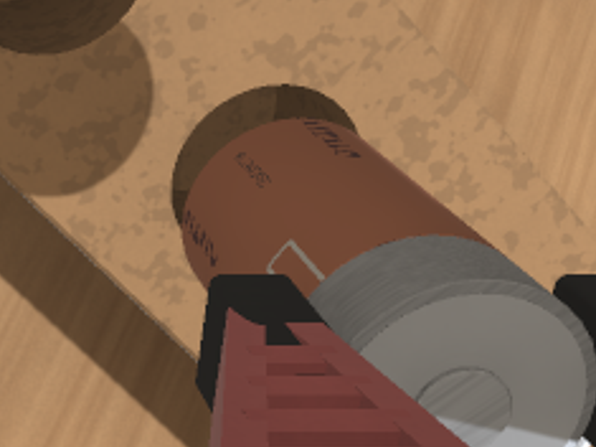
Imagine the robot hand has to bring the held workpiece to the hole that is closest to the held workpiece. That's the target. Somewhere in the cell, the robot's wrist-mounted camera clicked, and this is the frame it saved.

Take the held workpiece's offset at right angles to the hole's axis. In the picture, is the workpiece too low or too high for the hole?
It's too high in the picture.
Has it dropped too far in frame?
No
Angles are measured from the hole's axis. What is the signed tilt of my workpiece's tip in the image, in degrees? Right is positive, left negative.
3°
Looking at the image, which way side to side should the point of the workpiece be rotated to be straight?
Left
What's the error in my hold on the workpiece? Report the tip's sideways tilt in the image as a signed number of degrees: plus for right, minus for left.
3°
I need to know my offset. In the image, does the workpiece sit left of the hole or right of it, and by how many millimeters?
Left of it, 6 mm
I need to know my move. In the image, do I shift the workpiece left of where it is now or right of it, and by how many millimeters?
Right of it, 6 mm
